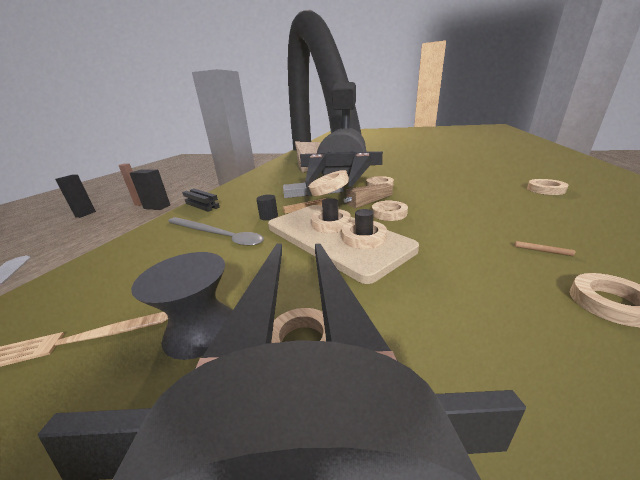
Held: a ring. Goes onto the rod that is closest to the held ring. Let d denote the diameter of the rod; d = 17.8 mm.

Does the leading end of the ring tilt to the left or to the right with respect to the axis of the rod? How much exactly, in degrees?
right, 17.9°
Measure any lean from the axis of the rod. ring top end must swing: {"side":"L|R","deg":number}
{"side":"R","deg":17.9}
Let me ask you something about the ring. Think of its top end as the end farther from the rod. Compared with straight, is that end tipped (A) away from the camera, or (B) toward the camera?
A
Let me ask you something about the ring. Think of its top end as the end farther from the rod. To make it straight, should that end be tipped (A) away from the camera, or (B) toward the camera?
B
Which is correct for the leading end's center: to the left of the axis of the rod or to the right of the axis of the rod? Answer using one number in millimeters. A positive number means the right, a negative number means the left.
1.3
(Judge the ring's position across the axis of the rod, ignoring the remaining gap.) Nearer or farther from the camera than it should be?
farther
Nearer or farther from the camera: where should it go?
nearer
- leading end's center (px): (330, 187)
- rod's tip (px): (329, 201)
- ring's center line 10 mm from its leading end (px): (327, 178)
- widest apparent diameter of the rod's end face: 16 px
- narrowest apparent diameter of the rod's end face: 6 px
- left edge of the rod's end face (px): (321, 201)
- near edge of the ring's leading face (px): (330, 192)
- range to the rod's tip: 30.0 cm
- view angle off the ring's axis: 76.6°
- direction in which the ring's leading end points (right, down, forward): [0.37, 0.85, 0.39]
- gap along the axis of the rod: 11.8 mm
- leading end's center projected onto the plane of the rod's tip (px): (330, 197)
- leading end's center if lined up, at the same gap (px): (329, 190)
